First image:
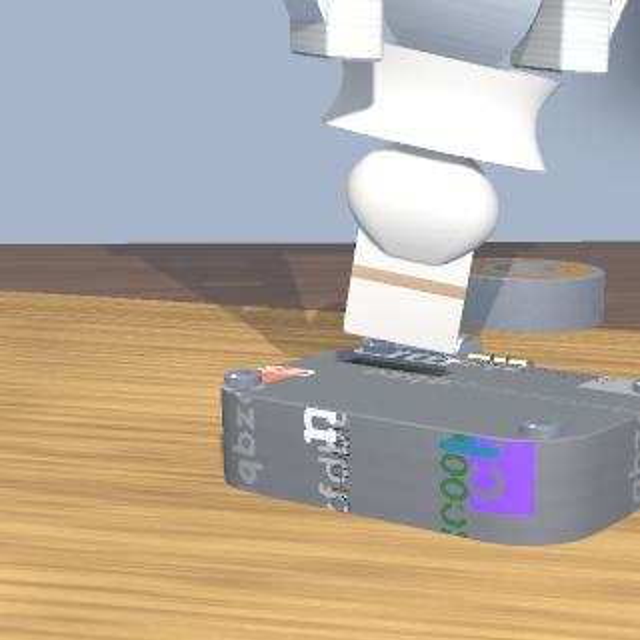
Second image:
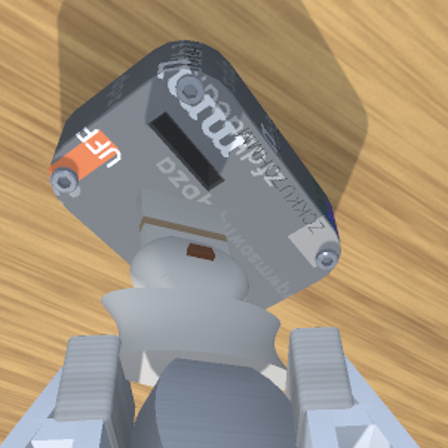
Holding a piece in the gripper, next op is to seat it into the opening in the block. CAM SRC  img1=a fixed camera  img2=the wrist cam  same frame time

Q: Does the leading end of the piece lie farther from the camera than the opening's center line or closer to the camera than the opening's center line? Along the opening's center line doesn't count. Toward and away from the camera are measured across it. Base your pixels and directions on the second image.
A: Farther

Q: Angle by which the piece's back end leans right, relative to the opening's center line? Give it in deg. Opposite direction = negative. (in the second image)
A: 8

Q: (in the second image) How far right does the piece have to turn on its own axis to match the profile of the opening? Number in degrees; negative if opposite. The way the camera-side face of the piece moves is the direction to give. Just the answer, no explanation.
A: 29

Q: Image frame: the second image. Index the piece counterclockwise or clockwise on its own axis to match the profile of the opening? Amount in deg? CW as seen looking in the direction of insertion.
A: Clockwise, 29 deg

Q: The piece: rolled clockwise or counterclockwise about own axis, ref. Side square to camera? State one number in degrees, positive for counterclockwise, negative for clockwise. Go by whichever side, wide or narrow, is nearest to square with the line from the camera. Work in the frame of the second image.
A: -28

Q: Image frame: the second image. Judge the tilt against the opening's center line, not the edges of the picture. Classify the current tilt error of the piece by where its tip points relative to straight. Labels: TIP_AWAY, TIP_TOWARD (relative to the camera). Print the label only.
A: TIP_TOWARD

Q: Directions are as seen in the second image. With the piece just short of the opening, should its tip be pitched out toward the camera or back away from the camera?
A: Back away from the camera

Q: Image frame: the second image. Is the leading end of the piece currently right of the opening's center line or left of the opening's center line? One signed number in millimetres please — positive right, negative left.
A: -1.3

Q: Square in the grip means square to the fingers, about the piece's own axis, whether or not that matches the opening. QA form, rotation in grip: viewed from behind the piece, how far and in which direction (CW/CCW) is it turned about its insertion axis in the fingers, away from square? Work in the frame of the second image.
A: 25° CW

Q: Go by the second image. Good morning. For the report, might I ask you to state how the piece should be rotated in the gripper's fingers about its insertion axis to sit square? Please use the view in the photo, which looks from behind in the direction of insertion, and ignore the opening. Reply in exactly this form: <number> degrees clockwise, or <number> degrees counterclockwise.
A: 25 degrees counterclockwise

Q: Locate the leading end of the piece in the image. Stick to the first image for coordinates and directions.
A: (399, 341)

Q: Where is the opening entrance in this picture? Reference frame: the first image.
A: (397, 366)

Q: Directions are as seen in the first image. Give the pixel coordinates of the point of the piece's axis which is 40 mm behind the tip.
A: (445, 70)

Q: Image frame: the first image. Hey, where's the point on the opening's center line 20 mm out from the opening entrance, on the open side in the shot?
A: (396, 238)

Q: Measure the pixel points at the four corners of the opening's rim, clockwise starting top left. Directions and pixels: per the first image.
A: (345, 361), (359, 358), (450, 372), (438, 375)

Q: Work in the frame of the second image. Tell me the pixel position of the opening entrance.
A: (188, 153)

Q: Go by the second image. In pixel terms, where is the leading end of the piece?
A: (178, 201)

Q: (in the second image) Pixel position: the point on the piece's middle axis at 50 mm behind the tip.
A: (214, 417)

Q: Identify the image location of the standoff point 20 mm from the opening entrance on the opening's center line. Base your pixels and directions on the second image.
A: (185, 211)

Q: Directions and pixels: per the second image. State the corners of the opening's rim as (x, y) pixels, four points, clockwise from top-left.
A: (151, 124), (165, 115), (221, 179), (208, 188)

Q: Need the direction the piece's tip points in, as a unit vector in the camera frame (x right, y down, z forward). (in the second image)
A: [-0.20, -0.77, 0.61]

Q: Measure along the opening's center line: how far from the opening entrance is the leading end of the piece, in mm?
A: 5.6 mm

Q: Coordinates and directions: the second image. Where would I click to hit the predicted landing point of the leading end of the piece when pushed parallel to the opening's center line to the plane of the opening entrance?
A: (179, 186)

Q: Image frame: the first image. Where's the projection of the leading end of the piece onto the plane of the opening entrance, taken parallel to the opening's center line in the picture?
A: (399, 377)

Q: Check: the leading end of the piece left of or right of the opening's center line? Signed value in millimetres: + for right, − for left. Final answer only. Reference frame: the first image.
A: 0.3

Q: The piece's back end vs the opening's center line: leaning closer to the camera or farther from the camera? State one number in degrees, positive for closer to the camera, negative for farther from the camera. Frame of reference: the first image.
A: 4

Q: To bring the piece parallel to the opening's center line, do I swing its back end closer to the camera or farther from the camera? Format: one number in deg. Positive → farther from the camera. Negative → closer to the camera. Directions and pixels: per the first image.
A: 4
